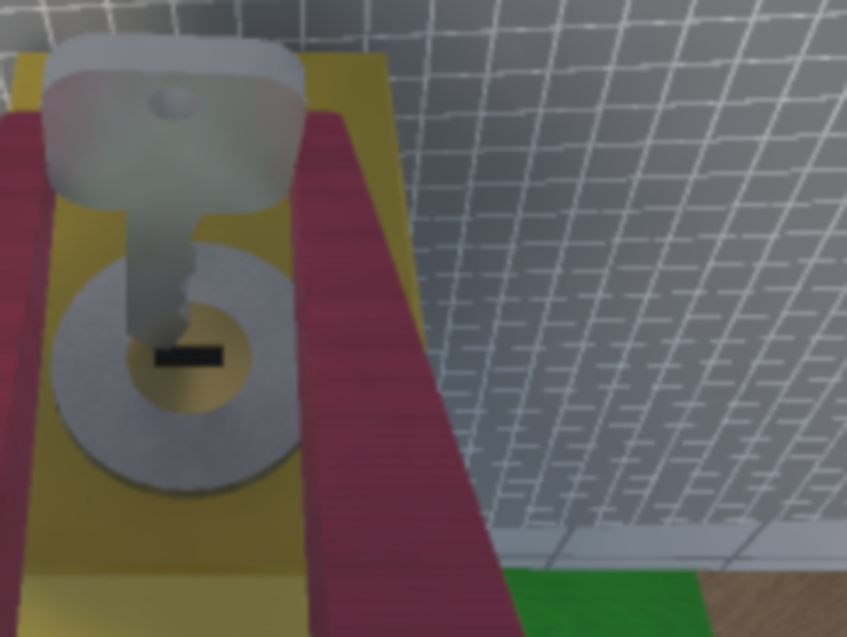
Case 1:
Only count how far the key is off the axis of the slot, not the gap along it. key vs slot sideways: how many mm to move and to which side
2.9 mm, right

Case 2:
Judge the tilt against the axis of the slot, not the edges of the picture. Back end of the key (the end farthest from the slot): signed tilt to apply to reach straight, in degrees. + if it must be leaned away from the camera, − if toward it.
6°

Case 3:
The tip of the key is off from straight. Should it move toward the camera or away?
toward

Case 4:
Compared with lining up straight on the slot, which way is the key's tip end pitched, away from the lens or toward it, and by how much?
Away from the lens, 6°

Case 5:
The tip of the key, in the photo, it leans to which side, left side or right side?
left

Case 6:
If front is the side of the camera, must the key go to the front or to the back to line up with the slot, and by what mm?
To the front, 2.2 mm.
